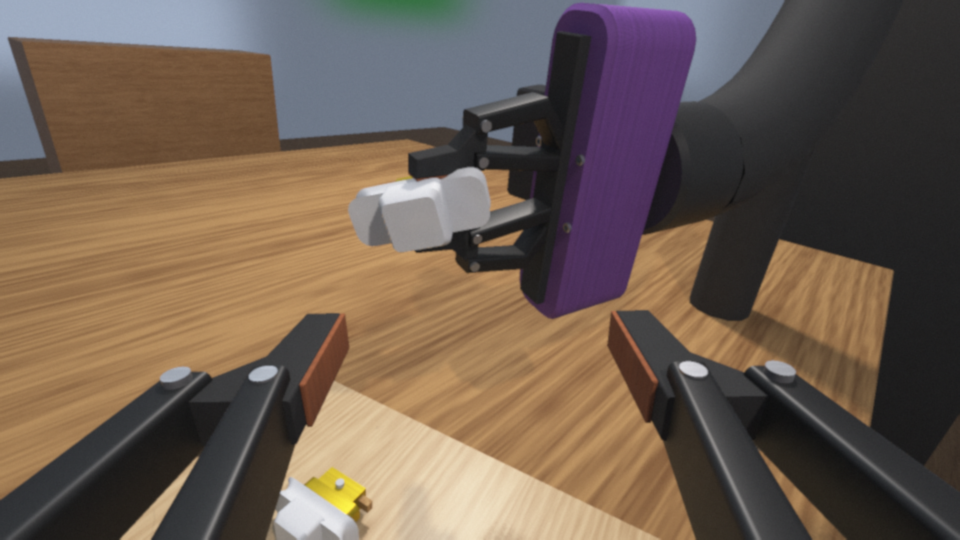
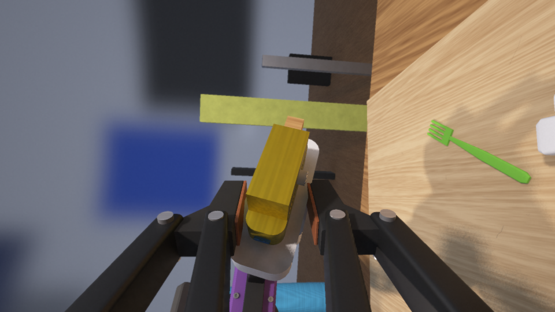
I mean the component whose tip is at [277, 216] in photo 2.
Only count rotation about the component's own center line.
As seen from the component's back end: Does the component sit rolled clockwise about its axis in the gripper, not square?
yes

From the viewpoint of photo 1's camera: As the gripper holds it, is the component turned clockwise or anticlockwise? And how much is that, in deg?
17 degrees anticlockwise

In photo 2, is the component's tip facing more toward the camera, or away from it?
away

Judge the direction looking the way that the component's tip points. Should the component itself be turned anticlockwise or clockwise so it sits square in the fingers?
anticlockwise
